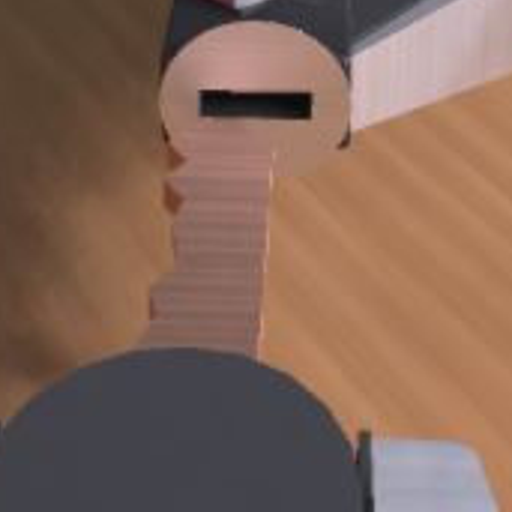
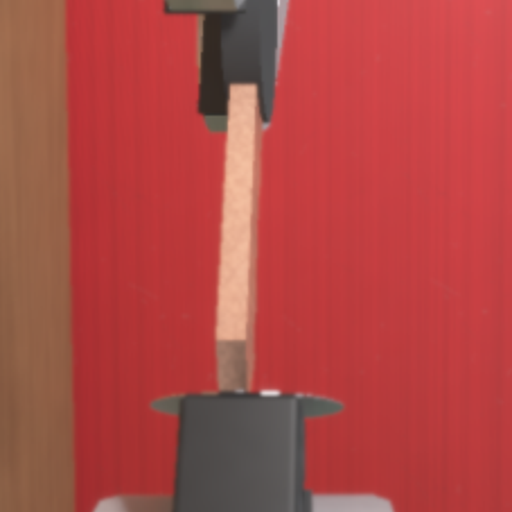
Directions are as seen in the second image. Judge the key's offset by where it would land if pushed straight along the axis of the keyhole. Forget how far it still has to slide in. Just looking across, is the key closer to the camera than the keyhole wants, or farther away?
farther away
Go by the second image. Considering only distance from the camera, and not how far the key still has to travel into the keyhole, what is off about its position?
It is too far from the camera
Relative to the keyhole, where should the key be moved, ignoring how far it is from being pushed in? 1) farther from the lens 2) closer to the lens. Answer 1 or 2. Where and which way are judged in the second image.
2
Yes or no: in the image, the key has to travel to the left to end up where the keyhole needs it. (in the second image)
No
